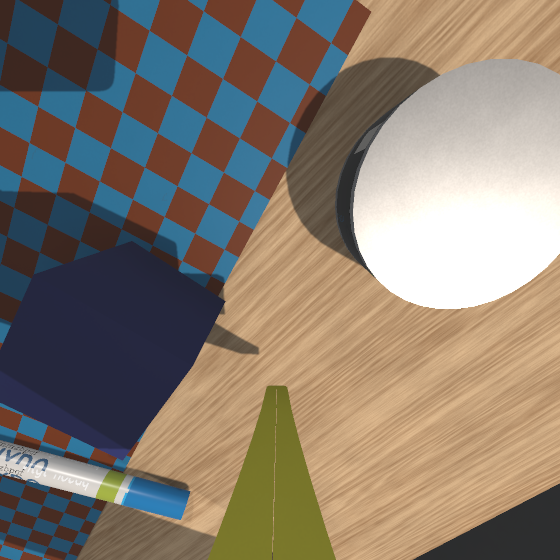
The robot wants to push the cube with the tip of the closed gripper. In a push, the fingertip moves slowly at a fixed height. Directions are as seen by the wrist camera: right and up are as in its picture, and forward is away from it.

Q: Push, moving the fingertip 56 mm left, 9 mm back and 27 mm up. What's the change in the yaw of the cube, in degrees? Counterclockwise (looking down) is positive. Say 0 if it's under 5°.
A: 0

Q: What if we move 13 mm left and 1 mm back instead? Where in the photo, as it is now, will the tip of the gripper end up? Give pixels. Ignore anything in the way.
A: (252, 389)
